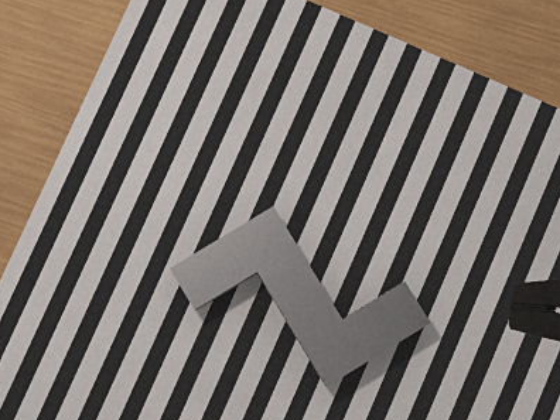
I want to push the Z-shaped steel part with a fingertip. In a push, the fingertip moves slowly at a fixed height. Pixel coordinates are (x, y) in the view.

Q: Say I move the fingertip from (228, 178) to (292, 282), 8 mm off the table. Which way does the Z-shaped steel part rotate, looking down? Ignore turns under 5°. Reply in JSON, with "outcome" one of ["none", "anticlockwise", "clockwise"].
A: {"outcome": "none"}
